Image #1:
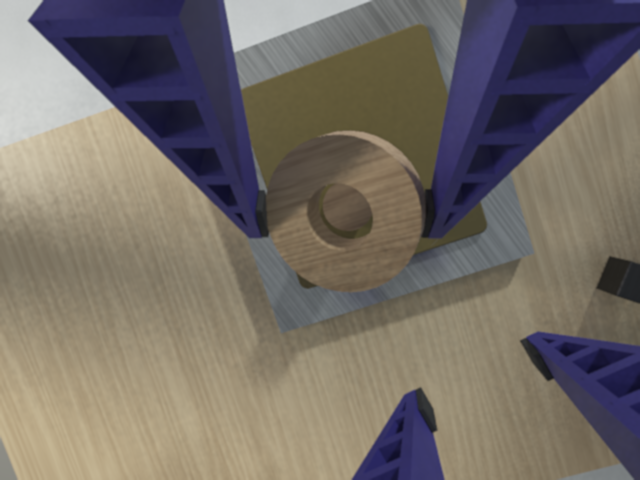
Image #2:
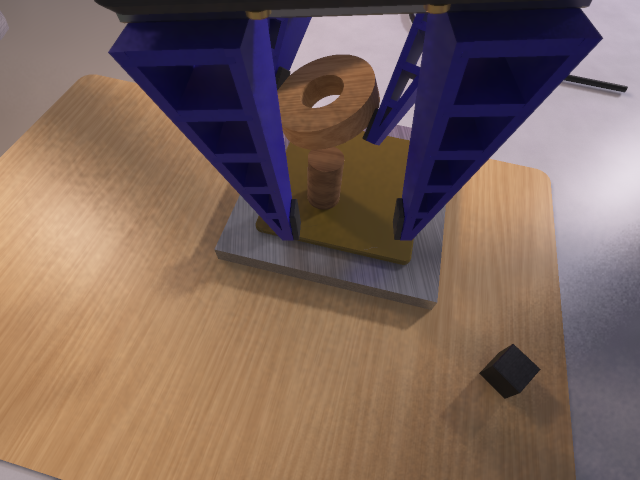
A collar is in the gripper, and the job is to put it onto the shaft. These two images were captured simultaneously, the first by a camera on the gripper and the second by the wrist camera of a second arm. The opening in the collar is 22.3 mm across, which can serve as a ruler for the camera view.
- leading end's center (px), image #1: (349, 208)
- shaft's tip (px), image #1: (348, 205)
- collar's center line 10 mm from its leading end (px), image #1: (340, 215)
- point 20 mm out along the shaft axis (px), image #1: (348, 207)
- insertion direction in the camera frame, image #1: [0.06, -0.11, 0.99]
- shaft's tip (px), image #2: (326, 158)
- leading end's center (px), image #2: (329, 110)
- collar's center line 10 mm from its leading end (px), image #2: (323, 94)
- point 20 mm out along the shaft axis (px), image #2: (327, 131)
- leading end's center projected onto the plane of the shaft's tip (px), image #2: (326, 157)
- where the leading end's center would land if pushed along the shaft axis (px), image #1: (348, 205)
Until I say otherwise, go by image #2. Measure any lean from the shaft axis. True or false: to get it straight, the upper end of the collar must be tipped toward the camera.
False
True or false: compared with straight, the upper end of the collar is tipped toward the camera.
True
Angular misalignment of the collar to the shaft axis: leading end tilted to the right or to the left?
right
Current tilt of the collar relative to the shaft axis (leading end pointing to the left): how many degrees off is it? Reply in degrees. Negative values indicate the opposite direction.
-20
